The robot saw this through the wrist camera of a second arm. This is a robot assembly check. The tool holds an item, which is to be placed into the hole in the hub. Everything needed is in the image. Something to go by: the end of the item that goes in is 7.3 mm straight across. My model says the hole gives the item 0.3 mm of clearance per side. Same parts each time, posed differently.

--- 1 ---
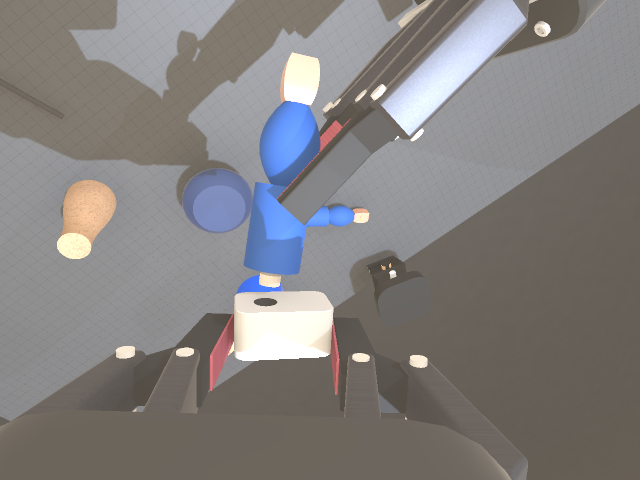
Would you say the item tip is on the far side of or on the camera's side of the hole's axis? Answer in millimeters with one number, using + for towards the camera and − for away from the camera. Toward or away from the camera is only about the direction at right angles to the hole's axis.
-8
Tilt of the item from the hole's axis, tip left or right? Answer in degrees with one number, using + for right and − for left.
-6.6
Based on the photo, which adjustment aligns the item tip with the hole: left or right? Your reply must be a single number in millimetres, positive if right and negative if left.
-1
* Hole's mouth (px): (265, 301)
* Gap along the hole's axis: 4 mm

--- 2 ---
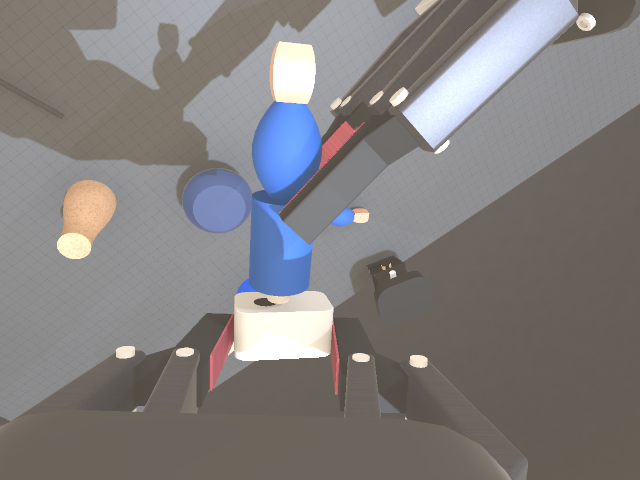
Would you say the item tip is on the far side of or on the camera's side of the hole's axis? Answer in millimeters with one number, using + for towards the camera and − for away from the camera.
2
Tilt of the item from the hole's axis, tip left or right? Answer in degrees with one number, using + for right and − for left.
-1.1
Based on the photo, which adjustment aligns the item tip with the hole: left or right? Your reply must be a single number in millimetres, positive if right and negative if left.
-4
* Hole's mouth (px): (265, 301)
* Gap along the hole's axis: 2 mm

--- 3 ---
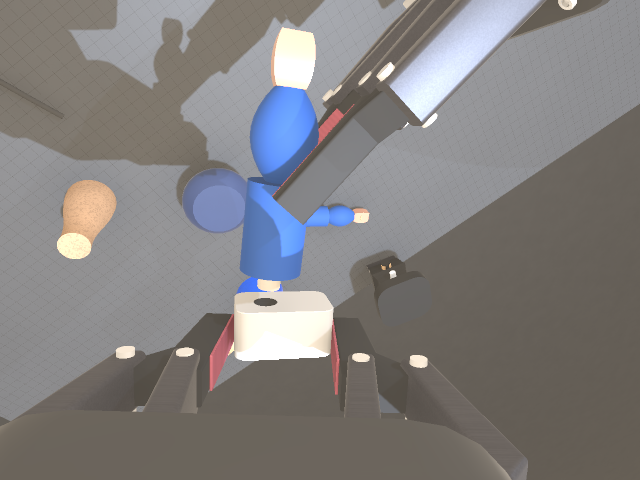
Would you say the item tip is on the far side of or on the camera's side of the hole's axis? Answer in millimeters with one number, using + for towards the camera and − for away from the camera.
3
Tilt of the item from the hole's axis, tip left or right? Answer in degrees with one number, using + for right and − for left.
-4.0
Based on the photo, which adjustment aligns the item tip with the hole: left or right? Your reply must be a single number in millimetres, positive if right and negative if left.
-1
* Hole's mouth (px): (265, 301)
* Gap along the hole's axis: 6 mm

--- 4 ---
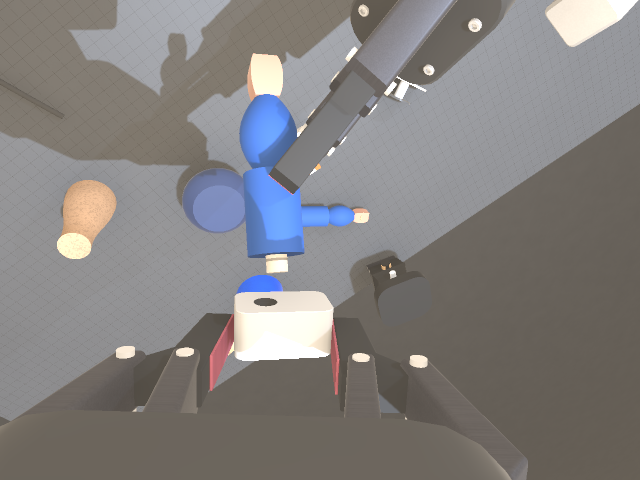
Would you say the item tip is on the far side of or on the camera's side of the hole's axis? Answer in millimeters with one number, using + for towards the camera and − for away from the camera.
-5
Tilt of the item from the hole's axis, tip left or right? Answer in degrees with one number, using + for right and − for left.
5.6
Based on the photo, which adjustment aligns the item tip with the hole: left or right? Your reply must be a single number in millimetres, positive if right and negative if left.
-4
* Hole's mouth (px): (265, 301)
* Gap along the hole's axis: 9 mm

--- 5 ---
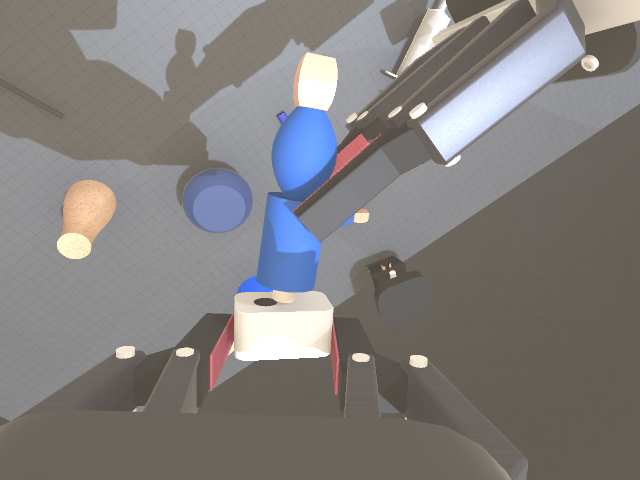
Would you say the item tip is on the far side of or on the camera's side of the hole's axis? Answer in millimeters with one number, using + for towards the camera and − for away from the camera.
0
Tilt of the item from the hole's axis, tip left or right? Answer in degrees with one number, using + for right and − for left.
-5.8
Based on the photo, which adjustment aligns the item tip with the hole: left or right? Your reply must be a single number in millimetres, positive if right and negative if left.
-6
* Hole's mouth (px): (265, 301)
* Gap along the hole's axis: 1 mm
